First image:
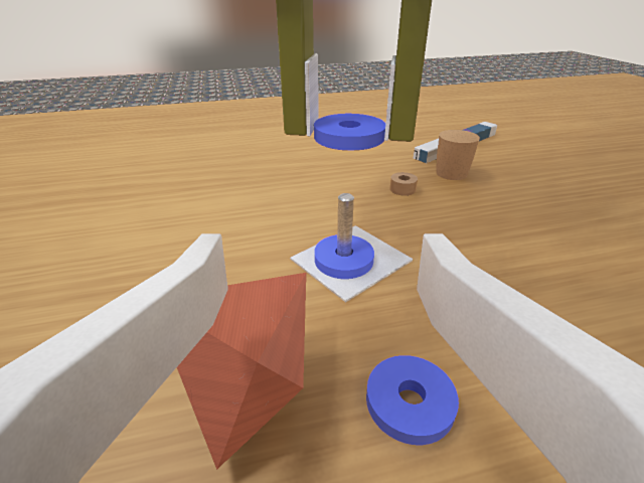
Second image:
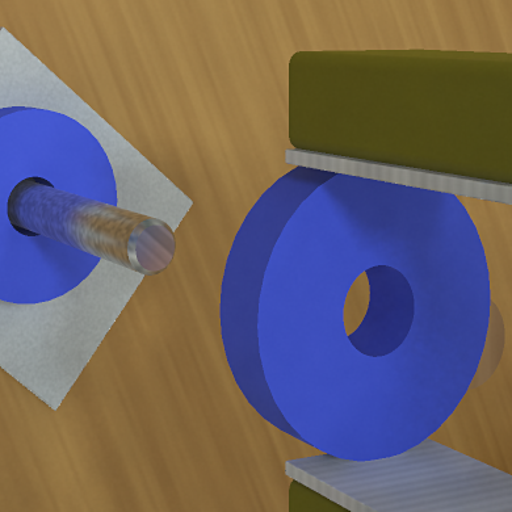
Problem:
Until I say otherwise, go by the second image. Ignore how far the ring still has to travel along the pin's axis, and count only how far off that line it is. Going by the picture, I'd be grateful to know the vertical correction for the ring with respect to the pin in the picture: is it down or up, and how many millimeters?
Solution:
Down, 1.6 mm
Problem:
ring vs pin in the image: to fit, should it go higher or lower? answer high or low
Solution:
low
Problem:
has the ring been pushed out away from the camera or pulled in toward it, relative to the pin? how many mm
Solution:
pushed out away from the camera, 4.8 mm
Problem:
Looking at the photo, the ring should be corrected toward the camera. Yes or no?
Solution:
Yes
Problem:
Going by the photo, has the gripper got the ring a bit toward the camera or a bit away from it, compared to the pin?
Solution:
A bit away from the camera, 4.8 mm.
